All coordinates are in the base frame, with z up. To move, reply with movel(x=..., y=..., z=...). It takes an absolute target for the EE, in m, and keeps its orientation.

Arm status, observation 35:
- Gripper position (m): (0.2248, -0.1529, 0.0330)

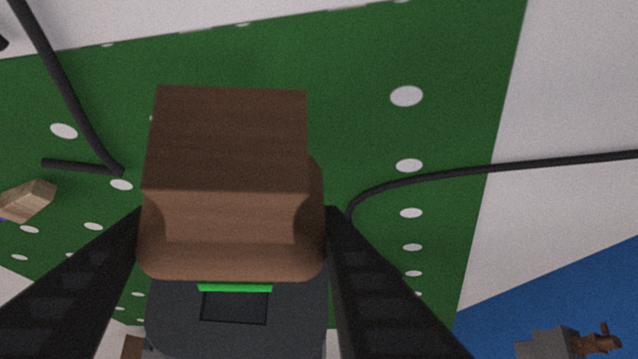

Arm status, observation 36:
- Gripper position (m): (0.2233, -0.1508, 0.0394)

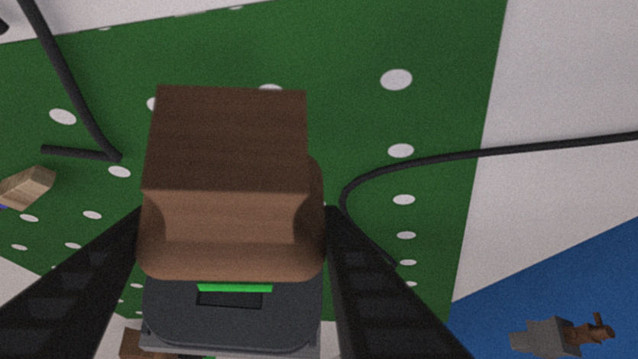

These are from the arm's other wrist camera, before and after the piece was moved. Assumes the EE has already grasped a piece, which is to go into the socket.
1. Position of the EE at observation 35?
(0.2248, -0.1529, 0.0330)
